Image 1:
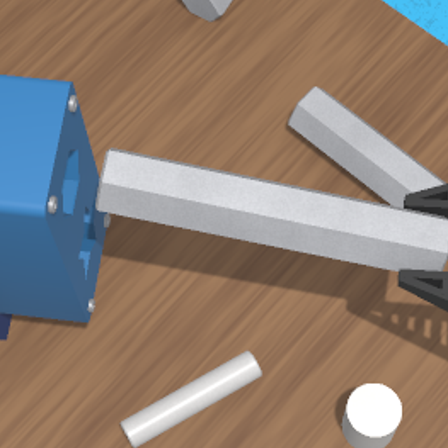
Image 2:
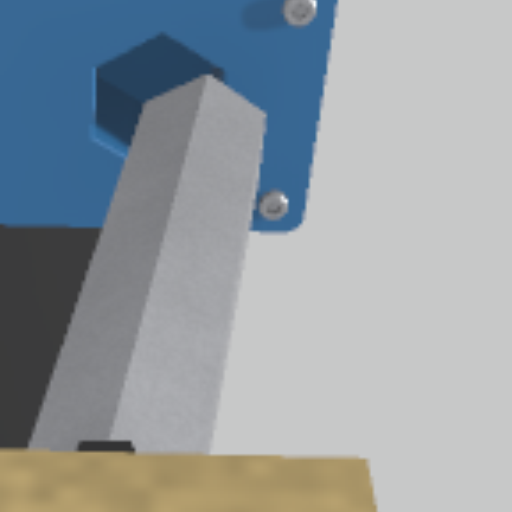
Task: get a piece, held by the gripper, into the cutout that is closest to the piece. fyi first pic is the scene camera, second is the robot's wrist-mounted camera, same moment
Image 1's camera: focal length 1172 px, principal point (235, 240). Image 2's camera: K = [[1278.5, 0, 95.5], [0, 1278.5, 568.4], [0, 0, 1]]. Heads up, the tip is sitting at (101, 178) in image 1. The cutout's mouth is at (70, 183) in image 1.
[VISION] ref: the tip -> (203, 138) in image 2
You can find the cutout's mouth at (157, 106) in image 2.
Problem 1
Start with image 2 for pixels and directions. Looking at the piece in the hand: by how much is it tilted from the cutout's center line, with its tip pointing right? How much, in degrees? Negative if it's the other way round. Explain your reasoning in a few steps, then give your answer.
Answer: Tip at (203, 138)
50 mm back along its center line: (157, 320)
If it were straight, that would be at (218, 337)
The difference has a component of 60.0 px left
At about 8.05 px/mm, that's 60.0 / 8.05 = 7.5 mm
Its tail end leans asin(7.5 / 50) = 9° that way, so its tip points right
Answer: 9
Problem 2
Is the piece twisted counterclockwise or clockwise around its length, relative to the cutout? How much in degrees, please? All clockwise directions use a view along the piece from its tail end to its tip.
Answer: 0°
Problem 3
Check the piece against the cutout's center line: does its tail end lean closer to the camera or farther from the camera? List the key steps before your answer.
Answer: Tip at (203, 138)
50 mm back along its center line: (157, 320)
If it were straight, that would be at (218, 337)
The difference has a component of 17.6 px closer to the camera
At about 6.59 px/mm, that's 17.6 / 6.59 = 2.7 mm
Its tail end leans asin(2.7 / 50) = 3° that way, so its tip points farther from the camera
Answer: closer
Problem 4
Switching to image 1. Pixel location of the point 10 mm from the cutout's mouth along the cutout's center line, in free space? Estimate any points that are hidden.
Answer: (103, 187)
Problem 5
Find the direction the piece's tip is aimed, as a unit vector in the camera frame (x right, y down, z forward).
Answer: [-0.98, -0.20, -0.07]
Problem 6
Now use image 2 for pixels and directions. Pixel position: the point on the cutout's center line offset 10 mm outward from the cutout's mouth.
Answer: (158, 137)
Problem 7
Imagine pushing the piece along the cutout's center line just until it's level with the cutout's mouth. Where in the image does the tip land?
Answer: (200, 106)
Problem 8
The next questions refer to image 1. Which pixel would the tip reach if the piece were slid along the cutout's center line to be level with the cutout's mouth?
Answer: (67, 174)
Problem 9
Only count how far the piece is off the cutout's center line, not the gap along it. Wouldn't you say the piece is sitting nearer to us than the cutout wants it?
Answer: Yes
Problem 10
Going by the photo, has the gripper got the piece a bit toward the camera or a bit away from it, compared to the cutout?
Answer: A bit toward the camera, 6.3 mm.
